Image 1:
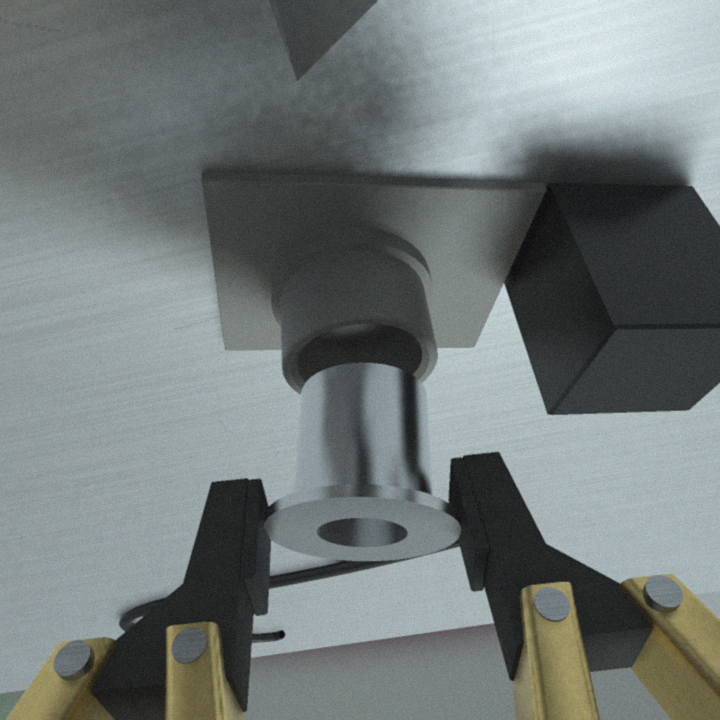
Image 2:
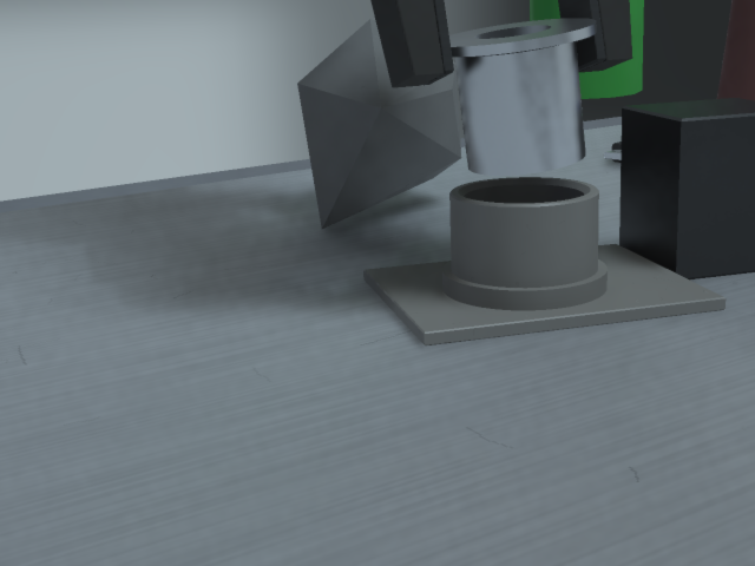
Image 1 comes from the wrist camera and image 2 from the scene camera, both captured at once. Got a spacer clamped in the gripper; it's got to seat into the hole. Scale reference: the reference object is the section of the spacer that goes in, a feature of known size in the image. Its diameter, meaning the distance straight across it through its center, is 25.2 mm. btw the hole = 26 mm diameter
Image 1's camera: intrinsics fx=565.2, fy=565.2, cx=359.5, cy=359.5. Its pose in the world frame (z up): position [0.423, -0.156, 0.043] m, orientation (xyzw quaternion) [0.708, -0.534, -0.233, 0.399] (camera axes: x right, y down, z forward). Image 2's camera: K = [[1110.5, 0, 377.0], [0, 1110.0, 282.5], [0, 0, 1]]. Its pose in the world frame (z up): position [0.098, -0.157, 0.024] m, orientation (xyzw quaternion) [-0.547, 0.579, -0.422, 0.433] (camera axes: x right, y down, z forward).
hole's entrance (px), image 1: (360, 367)
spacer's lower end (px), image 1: (364, 398)
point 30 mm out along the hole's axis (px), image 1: (377, 508)
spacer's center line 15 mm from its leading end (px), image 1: (363, 467)
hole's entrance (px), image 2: (523, 190)
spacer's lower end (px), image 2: (526, 160)
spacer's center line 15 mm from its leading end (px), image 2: (519, 90)
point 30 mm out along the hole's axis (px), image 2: (523, 48)
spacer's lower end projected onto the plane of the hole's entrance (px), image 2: (526, 191)
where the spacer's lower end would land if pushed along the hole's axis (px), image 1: (360, 370)
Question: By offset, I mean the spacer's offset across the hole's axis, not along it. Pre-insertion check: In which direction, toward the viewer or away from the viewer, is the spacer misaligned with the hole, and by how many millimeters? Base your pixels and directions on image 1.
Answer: Away from the viewer, 1 mm
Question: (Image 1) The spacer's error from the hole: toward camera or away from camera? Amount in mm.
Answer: Away from camera, 1 mm.
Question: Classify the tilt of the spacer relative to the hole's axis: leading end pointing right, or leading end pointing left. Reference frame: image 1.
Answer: right
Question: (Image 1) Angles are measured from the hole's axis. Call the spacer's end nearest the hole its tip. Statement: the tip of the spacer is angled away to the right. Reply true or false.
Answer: true
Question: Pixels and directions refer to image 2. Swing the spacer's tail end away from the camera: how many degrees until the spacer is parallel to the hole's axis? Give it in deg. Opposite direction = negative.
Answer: +3
